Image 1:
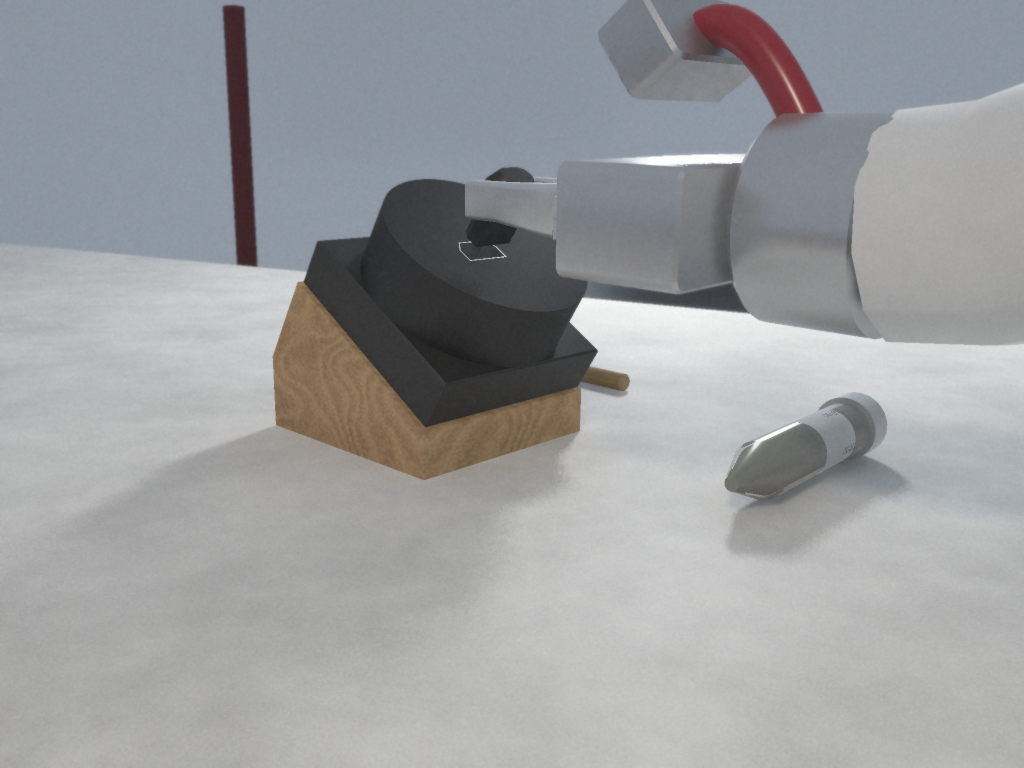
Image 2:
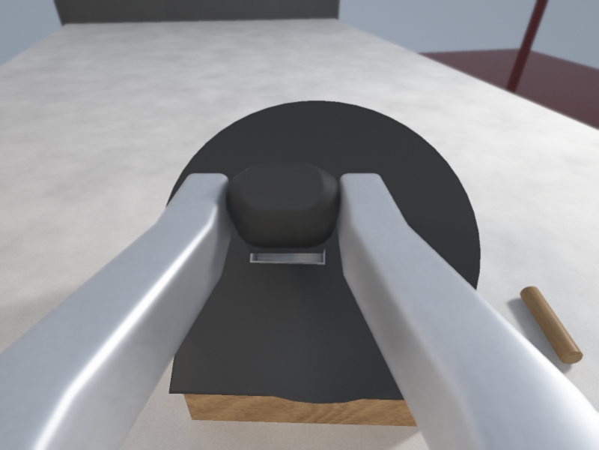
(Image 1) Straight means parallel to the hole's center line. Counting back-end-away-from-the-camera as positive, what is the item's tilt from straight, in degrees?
-2 degrees
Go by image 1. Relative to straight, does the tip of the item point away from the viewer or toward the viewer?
away
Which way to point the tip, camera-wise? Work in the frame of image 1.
Toward the camera.
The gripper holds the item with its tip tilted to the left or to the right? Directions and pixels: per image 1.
The tip is tilted to the left.
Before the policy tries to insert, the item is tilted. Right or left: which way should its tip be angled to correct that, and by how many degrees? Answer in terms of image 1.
Right, 2 degrees
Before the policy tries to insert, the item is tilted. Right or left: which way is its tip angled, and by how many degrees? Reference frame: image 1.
Left, 2 degrees
